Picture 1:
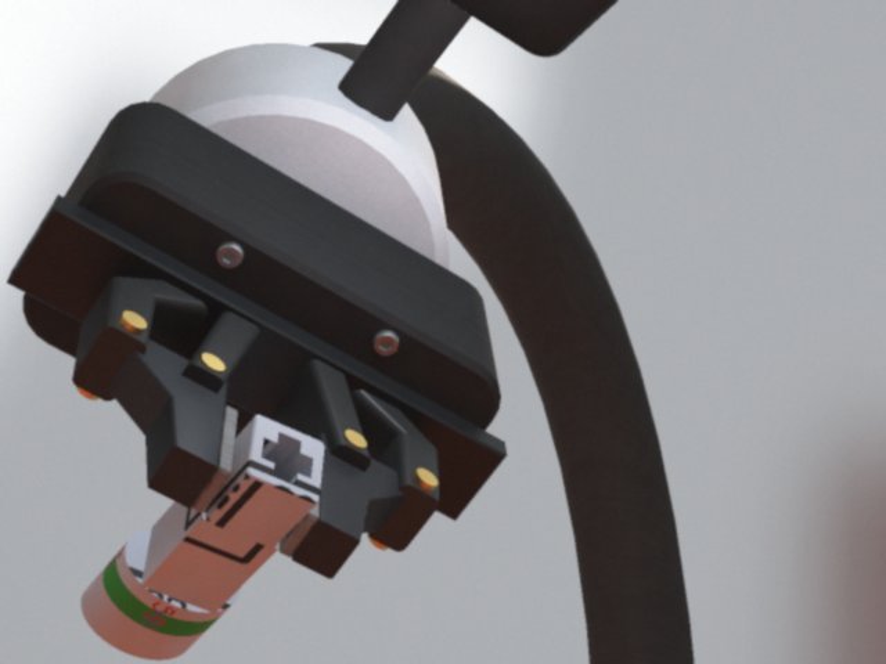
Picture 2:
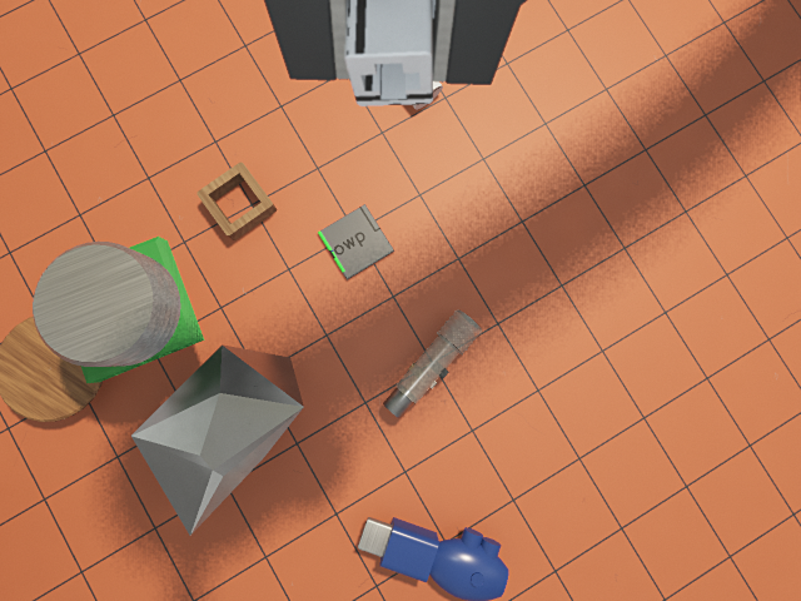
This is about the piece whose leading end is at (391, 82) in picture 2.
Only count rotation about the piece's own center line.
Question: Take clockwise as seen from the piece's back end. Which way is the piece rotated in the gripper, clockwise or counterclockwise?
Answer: clockwise
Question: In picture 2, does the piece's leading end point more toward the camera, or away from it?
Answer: toward
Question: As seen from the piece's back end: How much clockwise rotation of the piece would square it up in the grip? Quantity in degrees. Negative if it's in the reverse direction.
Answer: -6
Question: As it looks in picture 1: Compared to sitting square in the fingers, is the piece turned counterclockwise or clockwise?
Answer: counterclockwise
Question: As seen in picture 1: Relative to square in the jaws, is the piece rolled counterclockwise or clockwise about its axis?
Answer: counterclockwise
